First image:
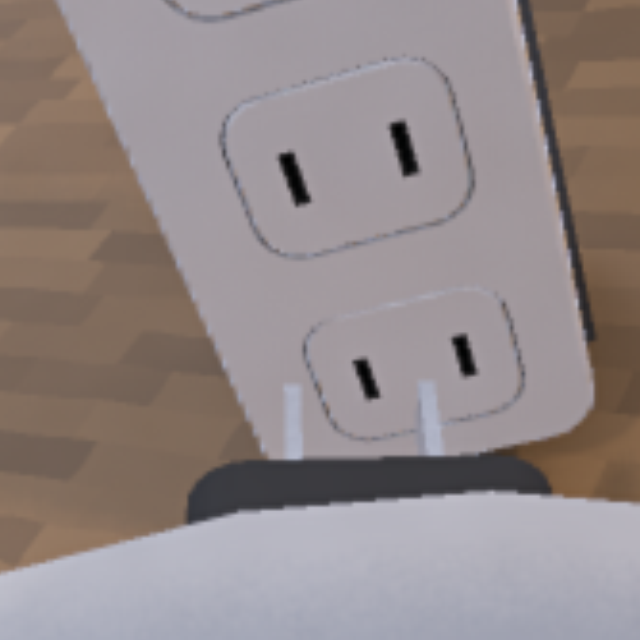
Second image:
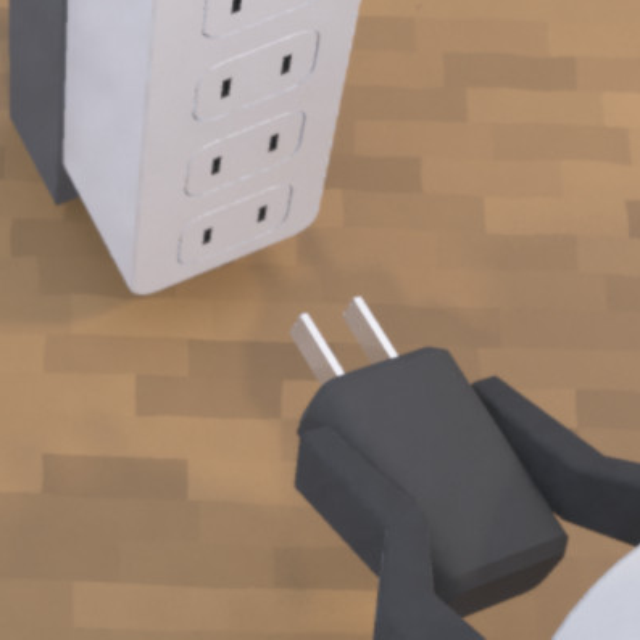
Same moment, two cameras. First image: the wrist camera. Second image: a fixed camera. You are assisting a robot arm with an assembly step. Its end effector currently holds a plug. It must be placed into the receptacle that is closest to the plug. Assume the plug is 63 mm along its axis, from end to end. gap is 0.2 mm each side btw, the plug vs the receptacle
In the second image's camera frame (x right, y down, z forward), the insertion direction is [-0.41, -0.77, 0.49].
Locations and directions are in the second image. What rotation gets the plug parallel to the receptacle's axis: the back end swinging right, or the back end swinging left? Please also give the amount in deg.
Left, 2°
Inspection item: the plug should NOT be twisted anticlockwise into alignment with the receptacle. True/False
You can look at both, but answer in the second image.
False
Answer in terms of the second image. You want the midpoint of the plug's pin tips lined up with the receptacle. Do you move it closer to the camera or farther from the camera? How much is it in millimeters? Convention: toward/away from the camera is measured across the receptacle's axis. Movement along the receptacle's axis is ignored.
Closer, 4 mm
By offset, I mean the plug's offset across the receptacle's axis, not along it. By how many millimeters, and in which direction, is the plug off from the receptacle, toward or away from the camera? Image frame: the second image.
4 mm away from the camera
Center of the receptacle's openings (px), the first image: [348, 164]
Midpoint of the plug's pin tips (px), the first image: [358, 406]
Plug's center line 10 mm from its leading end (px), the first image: [363, 476]
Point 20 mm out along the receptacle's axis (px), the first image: [350, 270]
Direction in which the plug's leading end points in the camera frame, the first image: [-0.04, -0.75, 0.66]
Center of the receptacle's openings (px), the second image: [244, 154]
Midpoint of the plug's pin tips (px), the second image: [323, 313]
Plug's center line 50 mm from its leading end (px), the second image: [460, 533]
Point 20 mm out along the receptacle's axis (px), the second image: [291, 235]
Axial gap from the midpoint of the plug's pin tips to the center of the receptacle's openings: 35 mm
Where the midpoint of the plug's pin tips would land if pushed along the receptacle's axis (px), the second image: [240, 167]
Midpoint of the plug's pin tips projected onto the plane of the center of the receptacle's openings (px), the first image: [355, 201]
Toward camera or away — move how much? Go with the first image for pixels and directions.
5 mm toward the camera.
